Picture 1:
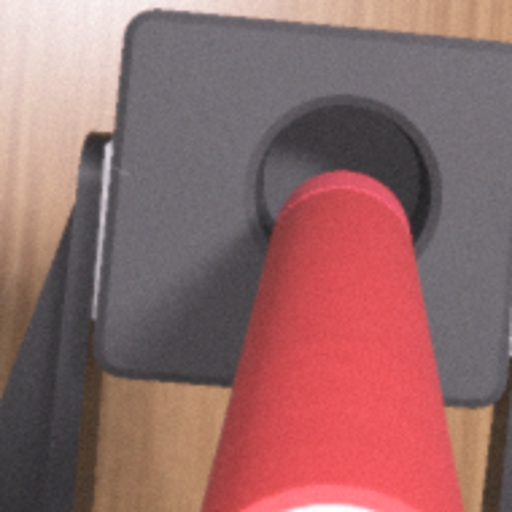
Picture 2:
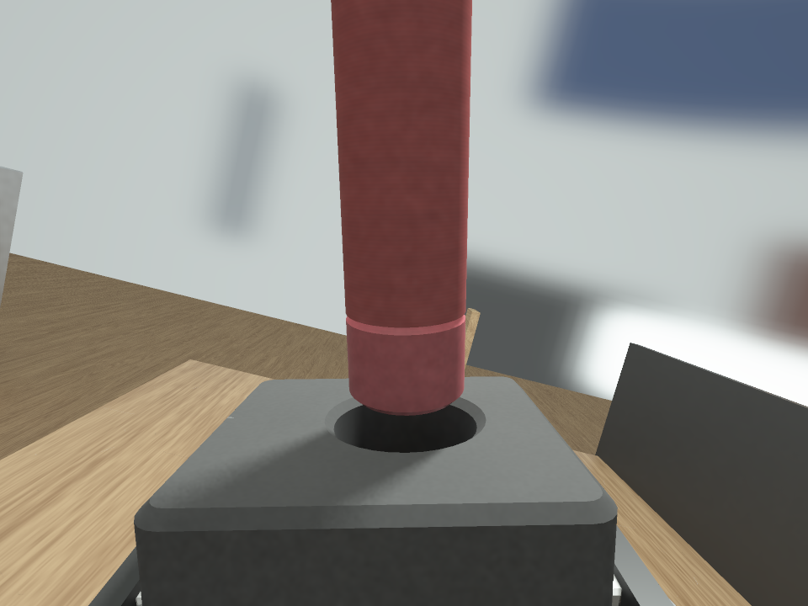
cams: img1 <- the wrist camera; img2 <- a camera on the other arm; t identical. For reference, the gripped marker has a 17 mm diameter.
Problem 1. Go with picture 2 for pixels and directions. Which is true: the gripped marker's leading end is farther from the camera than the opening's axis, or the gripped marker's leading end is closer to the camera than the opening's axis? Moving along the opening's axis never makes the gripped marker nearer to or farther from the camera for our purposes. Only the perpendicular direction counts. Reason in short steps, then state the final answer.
Leading end at (406, 391), opening at (405, 415)
Gap along the axis ≈ 5.8 mm
Pushed straight in, it lands at (407, 428)
Its miss has a component of 12.7 px closer to the camera
Scale that way ≈ 2.56 px/mm
Offset = 12.7 / 2.56 = 5.0 mm
Final answer: Closer
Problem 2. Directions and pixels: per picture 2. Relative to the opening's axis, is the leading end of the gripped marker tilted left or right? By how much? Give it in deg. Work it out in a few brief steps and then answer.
Leading end at (406, 391)
30 mm back along its center line: (403, 183)
If it were straight, that would be at (404, 184)
The difference has a component of 0.6 px left
At about 7.32 px/mm, that's 0.6 / 7.32 = 0.1 mm
Its rear end leans asin(0.1 / 30) = 0° that way
Final answer: 0 degrees
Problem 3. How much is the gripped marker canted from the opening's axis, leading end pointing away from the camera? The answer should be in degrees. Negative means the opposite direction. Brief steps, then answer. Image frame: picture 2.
Leading end at (406, 391)
30 mm back along its center line: (403, 183)
If it were straight, that would be at (404, 184)
The difference has a component of 2.9 px closer to the camera
At about 0.88 px/mm, that's 2.9 / 0.88 = 3.3 mm
Its rear end leans asin(3.3 / 30) = 6° that way, so its leading end points farther from the camera
Final answer: 6
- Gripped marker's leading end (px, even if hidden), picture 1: (341, 237)
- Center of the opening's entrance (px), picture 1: (343, 194)
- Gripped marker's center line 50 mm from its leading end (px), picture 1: (338, 354)
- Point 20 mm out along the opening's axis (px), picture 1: (344, 206)
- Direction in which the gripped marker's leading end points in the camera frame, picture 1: [-0.02, -0.08, 1.00]
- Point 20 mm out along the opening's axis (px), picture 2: (403, 292)
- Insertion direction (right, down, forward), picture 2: [0.01, 0.99, 0.14]
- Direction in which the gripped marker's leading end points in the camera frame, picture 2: [0.01, 0.97, 0.25]
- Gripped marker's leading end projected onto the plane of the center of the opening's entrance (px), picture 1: (341, 232)
